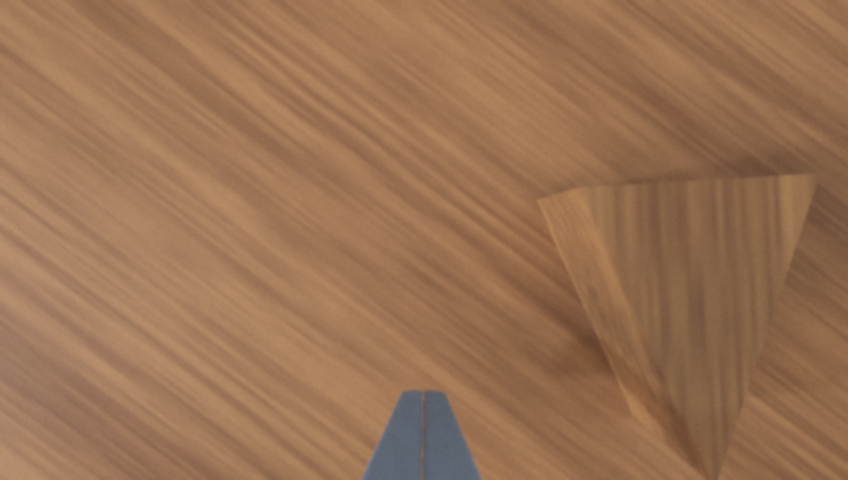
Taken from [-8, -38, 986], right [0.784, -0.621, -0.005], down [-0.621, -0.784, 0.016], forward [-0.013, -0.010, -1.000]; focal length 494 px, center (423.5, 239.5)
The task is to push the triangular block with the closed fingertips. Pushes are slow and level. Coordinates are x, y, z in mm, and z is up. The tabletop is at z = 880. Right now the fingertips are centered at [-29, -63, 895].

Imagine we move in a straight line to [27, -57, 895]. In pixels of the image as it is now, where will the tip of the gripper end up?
[641, 193]

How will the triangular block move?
It slides, and turns clockwise by about 40° (seen from above).
